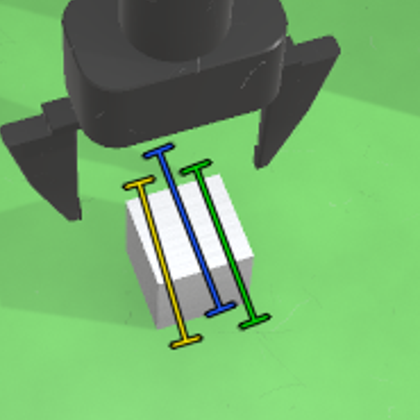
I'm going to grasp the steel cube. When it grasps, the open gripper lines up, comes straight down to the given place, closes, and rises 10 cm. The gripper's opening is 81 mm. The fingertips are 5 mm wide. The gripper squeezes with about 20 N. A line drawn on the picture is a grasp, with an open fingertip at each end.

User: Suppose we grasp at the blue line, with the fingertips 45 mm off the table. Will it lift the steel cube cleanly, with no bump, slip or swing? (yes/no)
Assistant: no
